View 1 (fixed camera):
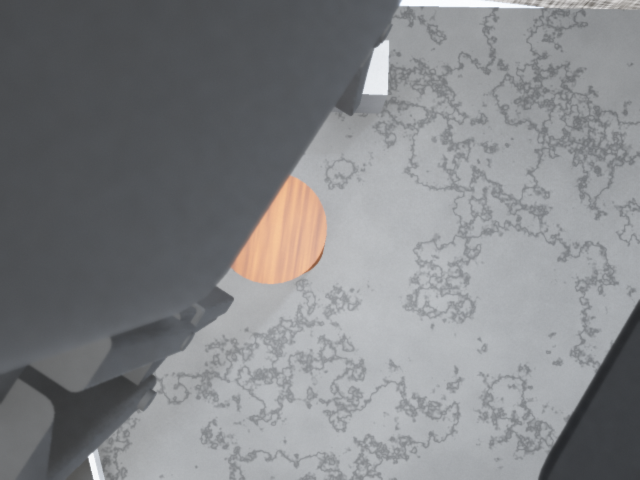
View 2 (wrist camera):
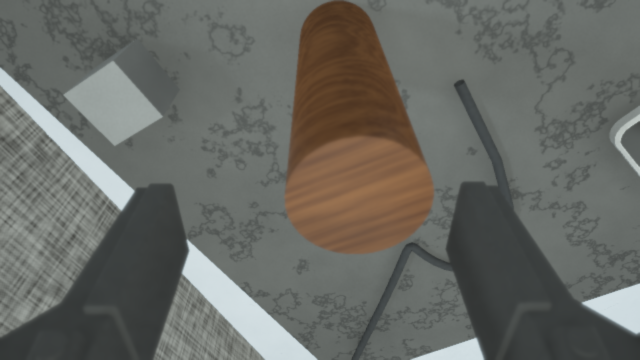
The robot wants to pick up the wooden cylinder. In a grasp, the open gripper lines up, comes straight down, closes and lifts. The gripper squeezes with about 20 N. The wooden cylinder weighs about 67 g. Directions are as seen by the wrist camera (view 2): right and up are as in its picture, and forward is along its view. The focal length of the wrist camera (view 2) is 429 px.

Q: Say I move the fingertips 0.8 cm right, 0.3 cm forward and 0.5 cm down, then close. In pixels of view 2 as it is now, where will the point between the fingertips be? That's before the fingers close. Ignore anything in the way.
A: (349, 234)

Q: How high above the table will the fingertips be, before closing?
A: 11.4 cm

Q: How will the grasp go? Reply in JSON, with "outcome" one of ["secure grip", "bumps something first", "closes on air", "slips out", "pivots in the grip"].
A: {"outcome": "secure grip"}

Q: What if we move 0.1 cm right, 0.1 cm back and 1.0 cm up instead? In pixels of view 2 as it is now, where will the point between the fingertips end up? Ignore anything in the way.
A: (320, 177)

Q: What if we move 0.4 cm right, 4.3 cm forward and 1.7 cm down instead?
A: (329, 255)
